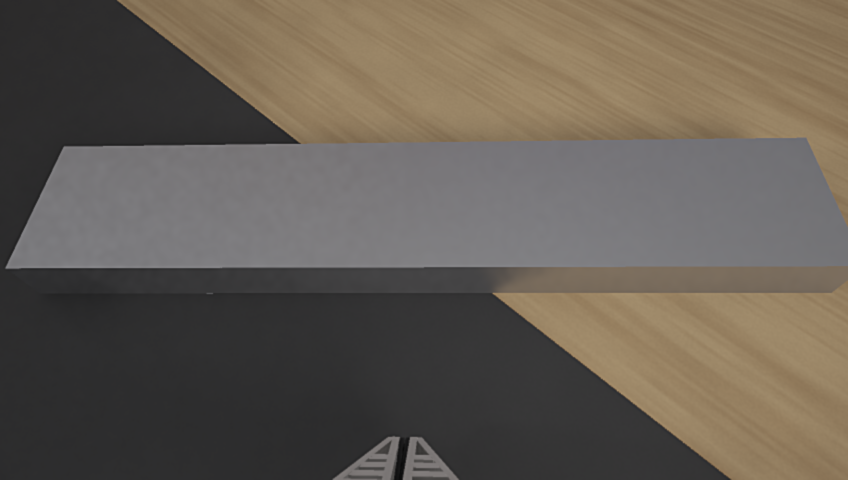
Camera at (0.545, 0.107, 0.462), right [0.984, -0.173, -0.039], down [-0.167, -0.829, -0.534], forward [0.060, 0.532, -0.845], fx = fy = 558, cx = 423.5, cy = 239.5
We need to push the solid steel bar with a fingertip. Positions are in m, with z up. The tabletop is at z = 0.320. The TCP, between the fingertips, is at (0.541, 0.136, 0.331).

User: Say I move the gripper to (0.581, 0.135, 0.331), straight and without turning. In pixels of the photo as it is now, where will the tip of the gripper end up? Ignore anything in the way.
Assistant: (581, 417)

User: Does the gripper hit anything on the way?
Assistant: No
